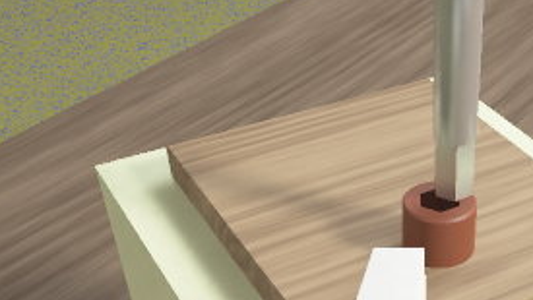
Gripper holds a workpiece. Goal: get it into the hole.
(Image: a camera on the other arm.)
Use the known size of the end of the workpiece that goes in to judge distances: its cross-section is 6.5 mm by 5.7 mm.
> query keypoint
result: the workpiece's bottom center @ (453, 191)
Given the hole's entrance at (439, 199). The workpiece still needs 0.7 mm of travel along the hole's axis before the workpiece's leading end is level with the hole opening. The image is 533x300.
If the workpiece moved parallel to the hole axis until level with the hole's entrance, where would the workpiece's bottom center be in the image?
(453, 195)
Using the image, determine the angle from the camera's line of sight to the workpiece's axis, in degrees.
55
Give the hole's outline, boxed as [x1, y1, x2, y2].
[420, 188, 459, 211]
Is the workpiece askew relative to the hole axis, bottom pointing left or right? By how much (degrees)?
0 degrees
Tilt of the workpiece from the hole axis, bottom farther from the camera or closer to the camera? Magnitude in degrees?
2 degrees farther
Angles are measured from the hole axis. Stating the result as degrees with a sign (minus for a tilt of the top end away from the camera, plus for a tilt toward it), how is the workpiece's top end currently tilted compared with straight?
+2°
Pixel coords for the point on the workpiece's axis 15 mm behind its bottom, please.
(455, 104)
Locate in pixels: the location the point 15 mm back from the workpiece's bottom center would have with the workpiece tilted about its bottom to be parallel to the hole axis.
(456, 102)
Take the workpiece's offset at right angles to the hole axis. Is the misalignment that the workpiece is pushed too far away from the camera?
Yes
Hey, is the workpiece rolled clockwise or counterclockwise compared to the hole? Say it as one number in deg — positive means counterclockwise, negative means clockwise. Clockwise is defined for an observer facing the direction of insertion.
3
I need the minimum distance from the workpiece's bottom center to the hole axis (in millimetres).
2
